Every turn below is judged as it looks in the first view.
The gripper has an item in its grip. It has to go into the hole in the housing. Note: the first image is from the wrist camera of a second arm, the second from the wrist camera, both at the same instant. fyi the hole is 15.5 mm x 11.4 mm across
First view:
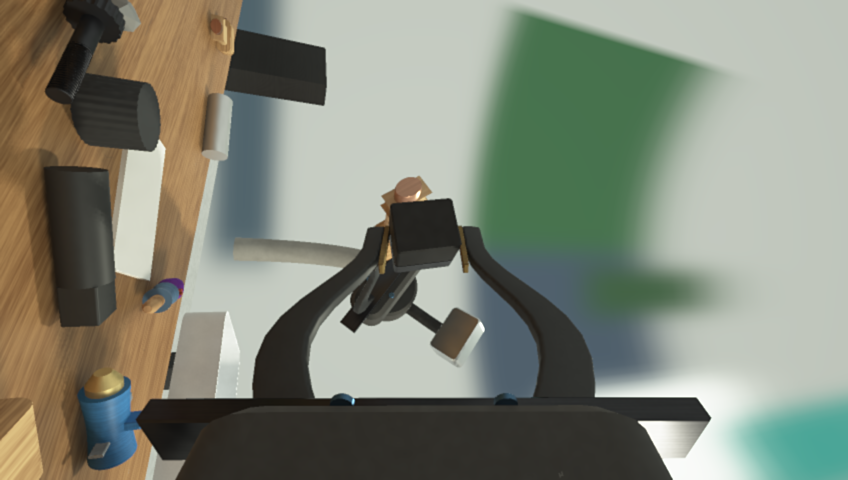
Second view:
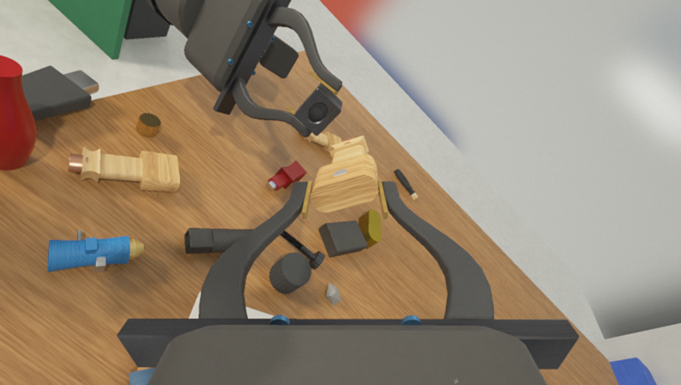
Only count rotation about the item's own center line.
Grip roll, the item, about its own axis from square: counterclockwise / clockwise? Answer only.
clockwise
